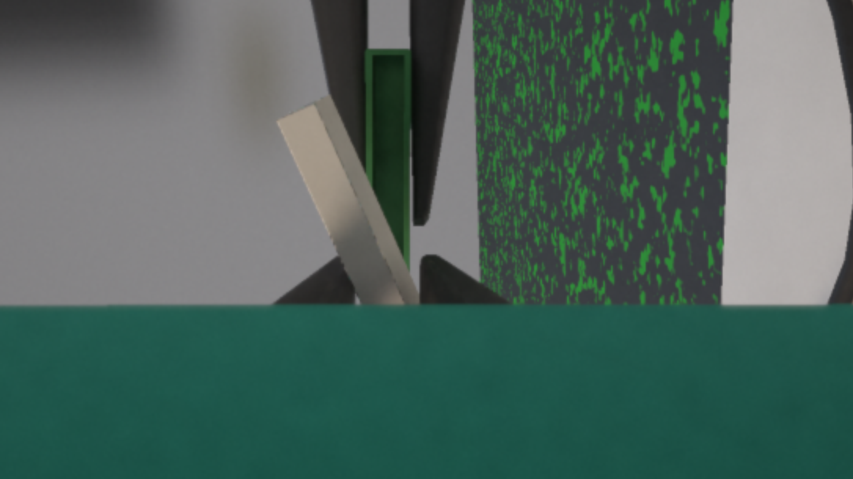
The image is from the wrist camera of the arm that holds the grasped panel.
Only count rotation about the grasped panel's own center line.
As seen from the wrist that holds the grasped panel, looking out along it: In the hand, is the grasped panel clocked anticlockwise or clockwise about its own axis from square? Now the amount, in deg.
24° anticlockwise

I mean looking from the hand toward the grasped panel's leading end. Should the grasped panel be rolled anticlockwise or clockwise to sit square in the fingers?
clockwise

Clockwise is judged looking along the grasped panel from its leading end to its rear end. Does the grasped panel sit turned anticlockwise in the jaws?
no
